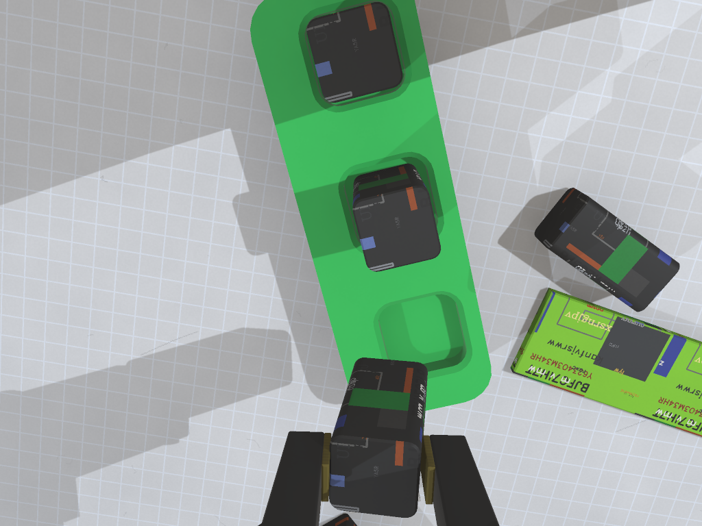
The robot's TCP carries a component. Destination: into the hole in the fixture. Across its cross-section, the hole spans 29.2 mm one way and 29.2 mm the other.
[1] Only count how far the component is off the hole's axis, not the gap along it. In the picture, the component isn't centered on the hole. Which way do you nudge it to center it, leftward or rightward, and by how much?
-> Rightward, 14.0 mm

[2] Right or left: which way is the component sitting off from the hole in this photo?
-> left

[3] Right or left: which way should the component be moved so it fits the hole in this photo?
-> right

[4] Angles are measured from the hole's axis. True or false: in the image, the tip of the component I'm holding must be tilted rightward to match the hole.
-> False

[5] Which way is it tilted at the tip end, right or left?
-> right

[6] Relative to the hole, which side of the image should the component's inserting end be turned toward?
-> Left

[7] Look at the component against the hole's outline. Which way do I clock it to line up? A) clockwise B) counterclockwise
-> B

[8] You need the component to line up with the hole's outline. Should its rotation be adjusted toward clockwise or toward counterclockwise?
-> It should be adjusted toward counterclockwise.

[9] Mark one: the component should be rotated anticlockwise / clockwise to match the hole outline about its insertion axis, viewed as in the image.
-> anticlockwise
